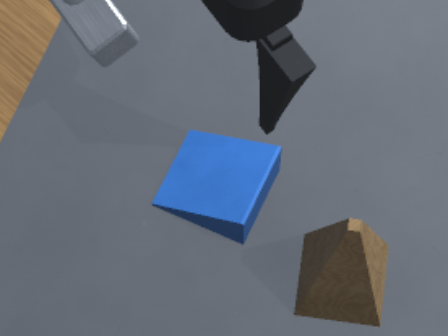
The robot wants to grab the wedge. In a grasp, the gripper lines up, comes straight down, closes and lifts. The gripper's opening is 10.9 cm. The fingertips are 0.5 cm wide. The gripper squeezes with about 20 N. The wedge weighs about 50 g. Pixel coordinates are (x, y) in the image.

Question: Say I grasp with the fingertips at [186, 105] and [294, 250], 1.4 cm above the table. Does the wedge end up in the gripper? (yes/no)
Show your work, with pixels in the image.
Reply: Way in: clear.
The fingers overlap it by 1.9 cm from their tips.
They meet a corner or a slope.
That's too steep for friction to hold.
Answer: no
